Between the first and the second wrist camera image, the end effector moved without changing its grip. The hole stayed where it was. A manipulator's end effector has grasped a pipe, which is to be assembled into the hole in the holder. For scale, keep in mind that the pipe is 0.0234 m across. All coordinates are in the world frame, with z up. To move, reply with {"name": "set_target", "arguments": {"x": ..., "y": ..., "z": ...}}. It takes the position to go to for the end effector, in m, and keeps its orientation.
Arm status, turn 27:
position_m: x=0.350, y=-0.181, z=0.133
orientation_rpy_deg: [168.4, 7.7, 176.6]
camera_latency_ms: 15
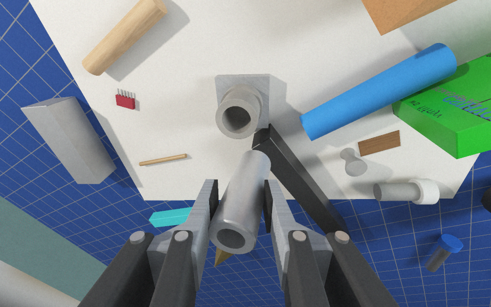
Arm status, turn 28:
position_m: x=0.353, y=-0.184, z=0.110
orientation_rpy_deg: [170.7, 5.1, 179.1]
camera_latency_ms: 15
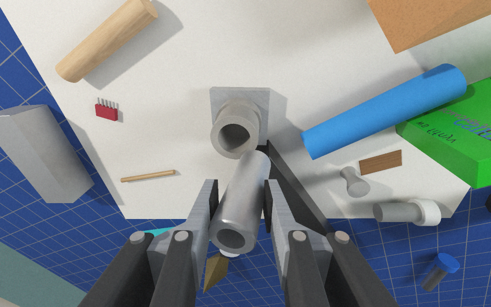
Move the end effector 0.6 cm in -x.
{"name": "set_target", "arguments": {"x": 0.347, "y": -0.184, "z": 0.110}}
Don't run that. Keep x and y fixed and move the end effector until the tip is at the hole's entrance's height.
{"name": "set_target", "arguments": {"x": 0.353, "y": -0.184, "z": 0.105}}
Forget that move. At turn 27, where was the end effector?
x=0.350, y=-0.181, z=0.133
